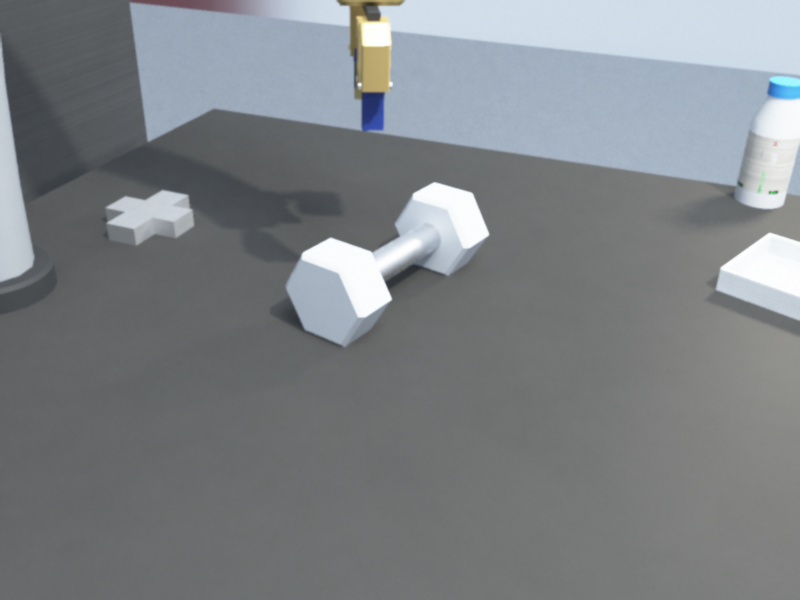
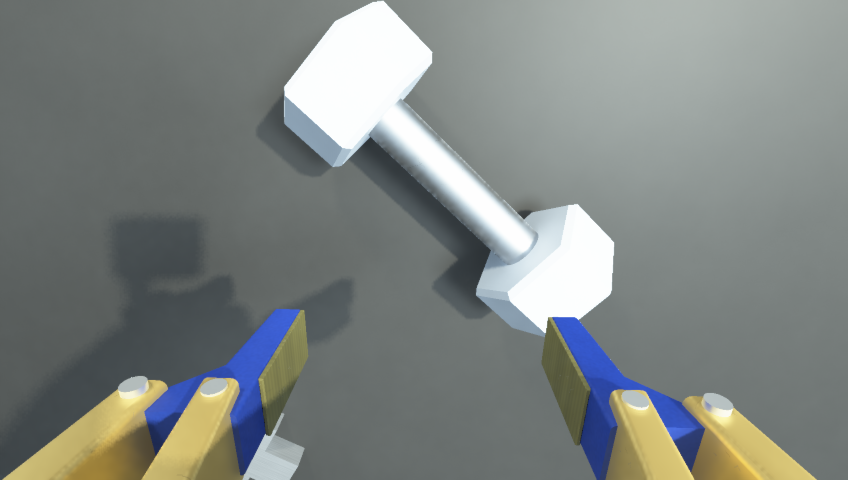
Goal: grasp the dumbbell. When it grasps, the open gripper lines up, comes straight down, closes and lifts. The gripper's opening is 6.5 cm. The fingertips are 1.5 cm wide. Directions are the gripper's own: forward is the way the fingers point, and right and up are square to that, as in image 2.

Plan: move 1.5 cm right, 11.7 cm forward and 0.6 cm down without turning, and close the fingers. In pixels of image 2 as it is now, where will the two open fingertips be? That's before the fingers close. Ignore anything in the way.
(396, 226) and (514, 229)

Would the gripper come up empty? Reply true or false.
true

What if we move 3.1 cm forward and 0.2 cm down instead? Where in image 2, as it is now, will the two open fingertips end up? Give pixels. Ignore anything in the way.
(332, 290) and (520, 295)

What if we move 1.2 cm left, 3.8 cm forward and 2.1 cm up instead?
(300, 218) and (489, 223)

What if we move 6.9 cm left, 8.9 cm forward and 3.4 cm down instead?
(228, 290) and (355, 293)

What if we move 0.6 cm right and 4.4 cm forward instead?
(357, 269) and (530, 274)

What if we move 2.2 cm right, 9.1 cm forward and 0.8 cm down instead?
(405, 246) and (538, 250)

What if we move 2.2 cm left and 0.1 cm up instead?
(227, 329) and (464, 336)

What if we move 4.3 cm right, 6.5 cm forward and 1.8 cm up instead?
(452, 210) and (611, 214)
